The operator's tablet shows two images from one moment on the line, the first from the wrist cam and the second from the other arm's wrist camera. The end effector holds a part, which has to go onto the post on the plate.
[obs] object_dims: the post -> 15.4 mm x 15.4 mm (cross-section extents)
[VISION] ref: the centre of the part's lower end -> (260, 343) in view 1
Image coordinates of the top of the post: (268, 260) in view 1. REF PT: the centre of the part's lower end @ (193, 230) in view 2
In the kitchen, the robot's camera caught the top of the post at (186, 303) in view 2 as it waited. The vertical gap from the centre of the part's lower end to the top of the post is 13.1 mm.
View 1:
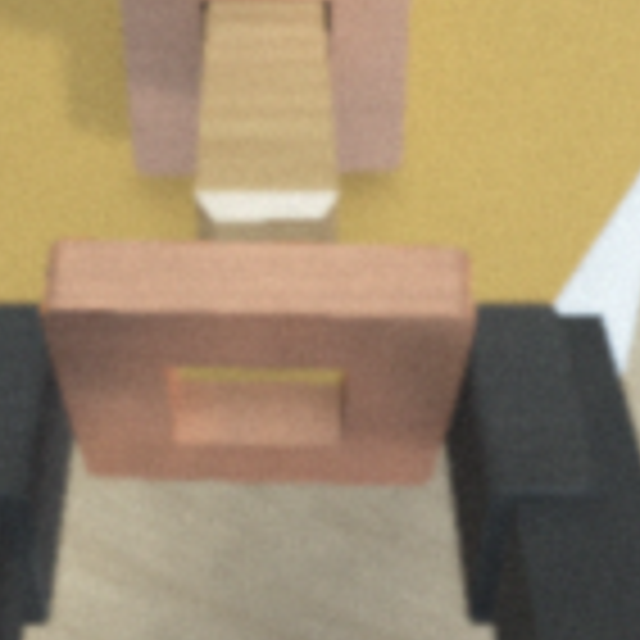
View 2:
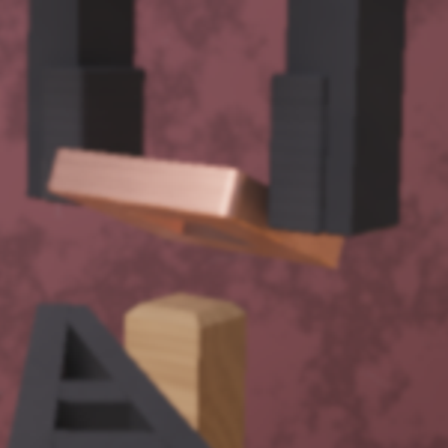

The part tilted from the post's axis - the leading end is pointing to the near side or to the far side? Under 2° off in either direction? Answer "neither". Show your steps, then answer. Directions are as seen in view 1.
If it were straight, the part would be seen about 42° from end-on
It's seen about 62° from end-on
Its rear end leans 62 - 42 = 20° to the far side, so its leading end points to the near side
=> Near side
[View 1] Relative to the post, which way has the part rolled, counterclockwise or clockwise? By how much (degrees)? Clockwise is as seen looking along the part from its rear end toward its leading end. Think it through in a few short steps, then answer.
Across its leading end, its midline runs from (72, 338) to (448, 346)
Matched to the post, that would run from (72, 340) to (448, 344)
So it's rolled about 1° clockwise
=> Clockwise, 1°
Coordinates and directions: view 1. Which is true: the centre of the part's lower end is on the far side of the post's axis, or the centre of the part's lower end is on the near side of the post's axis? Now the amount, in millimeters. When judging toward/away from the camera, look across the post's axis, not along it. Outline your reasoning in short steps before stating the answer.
View 1: leading end at (260, 343), post at (268, 260)
View 2: leading end at (193, 230), post at (186, 303)
Let g be the gap along the axis, d the offset away from view 1's camera, and s the offset to the right in view 1
s ≈ -0.9 mm
In view 1 it looks 8.4 mm out along the axis: 0.62 g + 0.78 d = 8.4
In view 2 it looks 12.7 mm out along the axis: 0.98 g + 0.17 d + 0.12 s = 12.7
Solving: g = 13.0 mm, d = 0.4 mm
=> Far side, 0.4 mm
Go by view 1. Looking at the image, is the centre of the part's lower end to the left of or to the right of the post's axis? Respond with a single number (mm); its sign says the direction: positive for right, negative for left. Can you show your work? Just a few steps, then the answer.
Leading end at (260, 343), post at (268, 260)
Gap along the axis ≈ 13.1 mm
Pushed straight on, it lands at (259, 263)
Its miss has a component of 8.4 px left
Scale that way ≈ 9.14 px/mm
Offset = 8.4 / 9.14 = 0.9 mm
=> -0.9
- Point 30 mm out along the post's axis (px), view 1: (270, 462)
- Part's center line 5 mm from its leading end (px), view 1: (258, 387)
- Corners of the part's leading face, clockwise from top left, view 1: (46, 236), (473, 245), (428, 425), (93, 418)
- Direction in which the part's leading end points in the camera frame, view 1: [0.03, -0.85, 0.53]
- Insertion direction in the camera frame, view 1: [0.00, -0.62, 0.79]
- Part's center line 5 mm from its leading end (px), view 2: (200, 202)
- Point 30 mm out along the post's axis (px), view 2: (190, 133)
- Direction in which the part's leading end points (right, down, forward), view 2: [-0.25, 0.95, -0.18]
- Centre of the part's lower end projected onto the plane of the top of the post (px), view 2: (192, 303)
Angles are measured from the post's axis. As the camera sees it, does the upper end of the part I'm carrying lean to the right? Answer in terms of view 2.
Yes
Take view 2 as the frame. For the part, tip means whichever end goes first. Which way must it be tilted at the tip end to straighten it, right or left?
right
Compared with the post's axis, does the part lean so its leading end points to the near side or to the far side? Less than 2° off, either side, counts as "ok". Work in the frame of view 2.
Near side
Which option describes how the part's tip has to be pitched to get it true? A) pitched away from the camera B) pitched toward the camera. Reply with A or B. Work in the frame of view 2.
A
